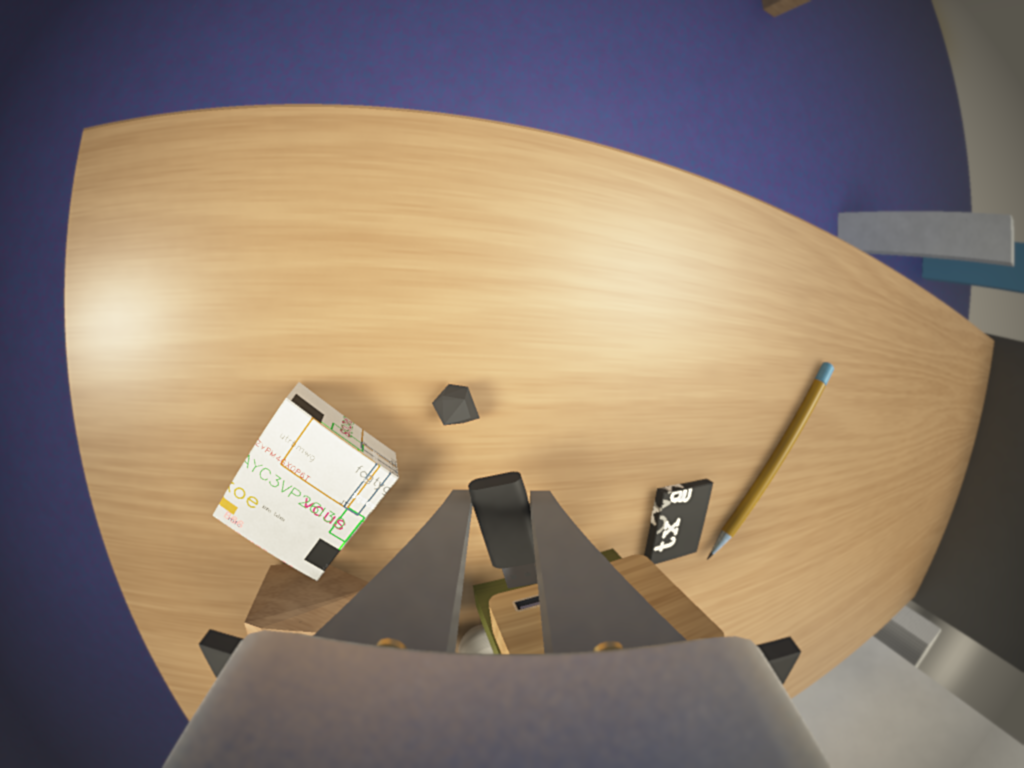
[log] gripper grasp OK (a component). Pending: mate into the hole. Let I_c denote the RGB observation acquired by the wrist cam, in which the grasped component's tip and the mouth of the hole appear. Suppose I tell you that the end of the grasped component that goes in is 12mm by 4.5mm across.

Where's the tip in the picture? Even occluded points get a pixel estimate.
(523, 582)
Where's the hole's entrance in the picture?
(531, 602)
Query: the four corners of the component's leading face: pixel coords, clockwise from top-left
(507, 580), (539, 575), (539, 583), (508, 588)
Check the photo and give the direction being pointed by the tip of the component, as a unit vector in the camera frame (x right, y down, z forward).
[0.22, 0.93, 0.30]
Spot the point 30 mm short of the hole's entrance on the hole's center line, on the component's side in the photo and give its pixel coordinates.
(527, 540)
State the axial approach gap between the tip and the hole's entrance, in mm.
9.3
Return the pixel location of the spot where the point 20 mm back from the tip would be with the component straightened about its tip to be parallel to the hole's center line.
(520, 540)
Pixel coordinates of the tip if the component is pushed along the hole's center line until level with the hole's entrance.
(524, 599)
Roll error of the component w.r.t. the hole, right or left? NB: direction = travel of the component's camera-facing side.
left
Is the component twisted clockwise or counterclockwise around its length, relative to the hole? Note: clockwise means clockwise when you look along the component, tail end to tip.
clockwise
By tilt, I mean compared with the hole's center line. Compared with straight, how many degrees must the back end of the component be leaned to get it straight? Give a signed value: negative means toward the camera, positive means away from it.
+3°
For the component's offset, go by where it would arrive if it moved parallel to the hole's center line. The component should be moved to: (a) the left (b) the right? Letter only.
b
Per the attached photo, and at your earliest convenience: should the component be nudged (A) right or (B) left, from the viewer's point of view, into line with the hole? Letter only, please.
A
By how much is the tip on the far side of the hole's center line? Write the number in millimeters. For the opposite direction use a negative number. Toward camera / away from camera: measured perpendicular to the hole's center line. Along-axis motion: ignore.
1.7
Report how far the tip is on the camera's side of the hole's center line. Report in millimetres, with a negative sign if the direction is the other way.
-1.7
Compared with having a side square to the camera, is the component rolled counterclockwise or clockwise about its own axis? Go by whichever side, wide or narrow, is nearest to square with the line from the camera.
clockwise
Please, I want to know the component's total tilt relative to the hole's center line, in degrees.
9
